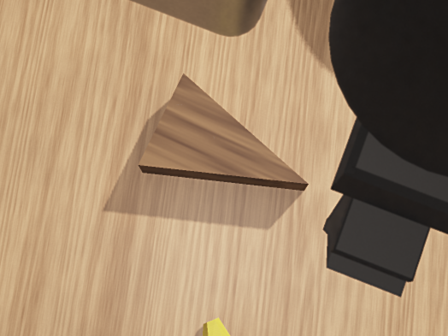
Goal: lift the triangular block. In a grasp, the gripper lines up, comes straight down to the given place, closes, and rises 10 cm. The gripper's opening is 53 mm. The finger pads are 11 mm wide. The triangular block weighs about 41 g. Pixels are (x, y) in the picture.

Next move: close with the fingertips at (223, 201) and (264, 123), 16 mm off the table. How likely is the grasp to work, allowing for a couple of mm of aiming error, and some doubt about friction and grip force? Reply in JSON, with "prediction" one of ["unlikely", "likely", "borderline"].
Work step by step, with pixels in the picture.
Way in: clear.
The fingers overlap it by 8 mm from their tips.
Width at the pads: 28 mm
Once gripped, the pads press on it about 20° from head-on.
Weight: about 41 g
Center of mass: (209, 144), 23 mm horizontally from the middle of where it's gripped
The pads can hold that.
Answer: {"prediction": "likely"}
